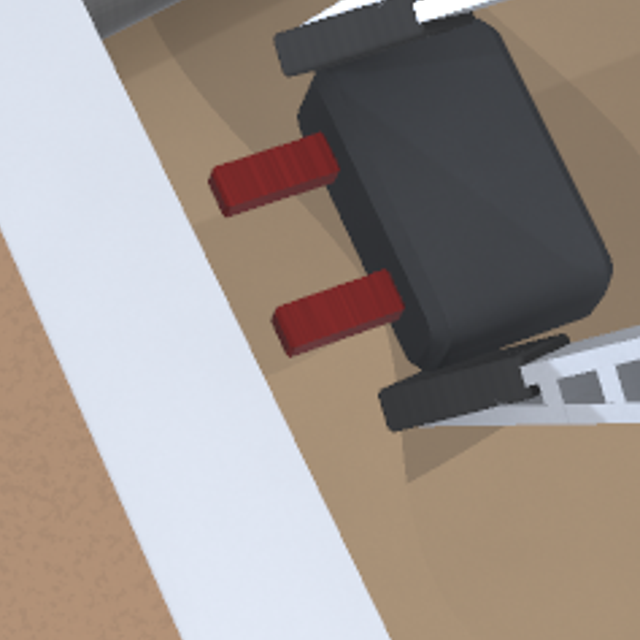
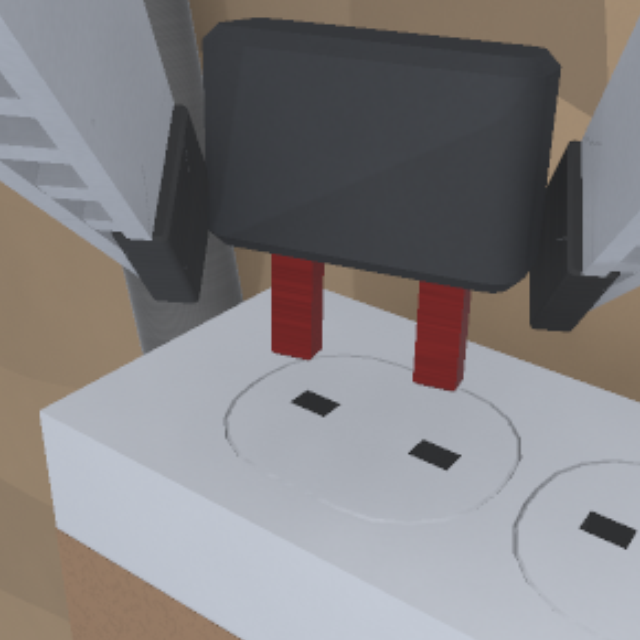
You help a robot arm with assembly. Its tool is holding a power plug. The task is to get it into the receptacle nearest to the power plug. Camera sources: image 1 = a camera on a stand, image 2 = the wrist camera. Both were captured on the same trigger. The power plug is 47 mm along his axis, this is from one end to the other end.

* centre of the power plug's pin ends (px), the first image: (248, 263)
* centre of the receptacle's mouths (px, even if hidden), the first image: (170, 300)
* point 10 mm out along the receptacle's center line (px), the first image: (238, 277)
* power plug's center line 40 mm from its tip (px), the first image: (501, 176)
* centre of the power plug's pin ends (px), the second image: (365, 367)
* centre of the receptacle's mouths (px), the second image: (372, 428)
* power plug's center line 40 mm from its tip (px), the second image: (378, 89)
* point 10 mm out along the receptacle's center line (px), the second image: (376, 372)
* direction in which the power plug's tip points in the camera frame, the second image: [-0.07, 0.92, 0.38]
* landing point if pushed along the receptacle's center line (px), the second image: (362, 433)
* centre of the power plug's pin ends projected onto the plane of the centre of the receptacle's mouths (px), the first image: (169, 289)
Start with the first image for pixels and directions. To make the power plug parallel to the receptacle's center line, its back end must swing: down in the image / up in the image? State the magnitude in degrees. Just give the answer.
0°
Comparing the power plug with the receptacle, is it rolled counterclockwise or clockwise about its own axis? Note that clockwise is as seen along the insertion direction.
counterclockwise
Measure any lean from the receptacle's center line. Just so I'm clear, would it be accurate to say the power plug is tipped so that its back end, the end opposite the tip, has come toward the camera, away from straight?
No
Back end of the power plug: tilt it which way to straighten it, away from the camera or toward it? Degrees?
Toward the camera, 5°
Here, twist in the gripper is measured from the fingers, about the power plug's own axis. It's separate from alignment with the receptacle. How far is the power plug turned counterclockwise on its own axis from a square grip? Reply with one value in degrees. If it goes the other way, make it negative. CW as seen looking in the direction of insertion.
-20
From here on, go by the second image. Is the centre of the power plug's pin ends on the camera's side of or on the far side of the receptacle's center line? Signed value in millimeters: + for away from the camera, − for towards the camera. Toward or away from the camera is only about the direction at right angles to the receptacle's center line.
-1.5
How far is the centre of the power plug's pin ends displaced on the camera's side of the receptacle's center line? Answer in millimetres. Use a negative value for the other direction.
1.5
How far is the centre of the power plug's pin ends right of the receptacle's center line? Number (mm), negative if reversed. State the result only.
-1.5
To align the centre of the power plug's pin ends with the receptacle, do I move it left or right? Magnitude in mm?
right, 1.5 mm
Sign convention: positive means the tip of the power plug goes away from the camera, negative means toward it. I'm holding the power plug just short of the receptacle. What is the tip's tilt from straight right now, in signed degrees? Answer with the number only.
-5
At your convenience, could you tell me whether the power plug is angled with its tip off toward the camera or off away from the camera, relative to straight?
Toward
